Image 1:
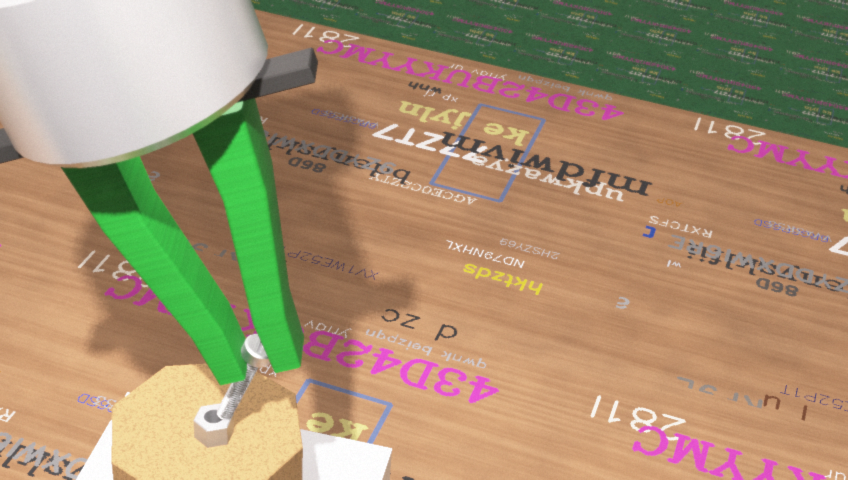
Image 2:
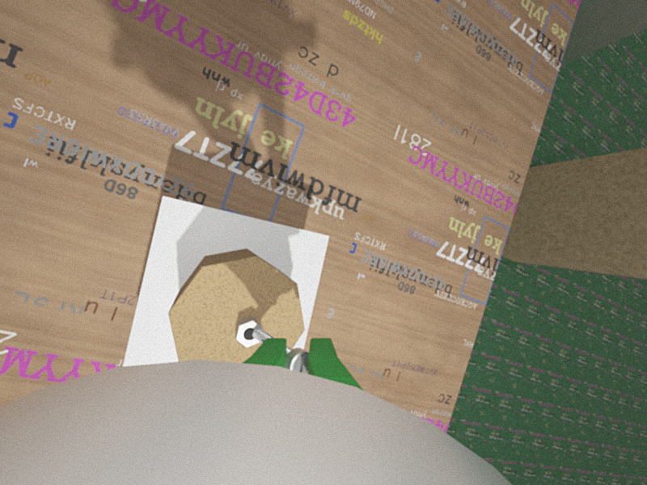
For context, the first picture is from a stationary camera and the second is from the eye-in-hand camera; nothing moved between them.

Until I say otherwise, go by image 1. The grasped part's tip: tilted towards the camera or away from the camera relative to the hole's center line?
Away
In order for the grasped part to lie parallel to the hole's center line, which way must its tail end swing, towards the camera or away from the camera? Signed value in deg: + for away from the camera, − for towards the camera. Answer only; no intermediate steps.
7.0
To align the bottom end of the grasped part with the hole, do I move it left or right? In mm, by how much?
Left, 3.9 mm
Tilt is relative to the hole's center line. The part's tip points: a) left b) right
a
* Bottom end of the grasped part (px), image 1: [224, 414]
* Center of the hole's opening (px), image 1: [213, 416]
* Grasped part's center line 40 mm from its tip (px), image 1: [261, 345]
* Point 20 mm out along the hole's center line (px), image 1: [212, 377]
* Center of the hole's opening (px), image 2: [249, 334]
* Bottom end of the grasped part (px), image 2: [257, 333]
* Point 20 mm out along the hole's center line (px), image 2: [254, 348]
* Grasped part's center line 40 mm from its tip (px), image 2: [301, 364]
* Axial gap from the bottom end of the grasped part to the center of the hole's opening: 1.1 mm
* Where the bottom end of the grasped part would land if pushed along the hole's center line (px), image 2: [257, 332]
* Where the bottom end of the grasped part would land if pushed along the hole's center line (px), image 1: [224, 416]
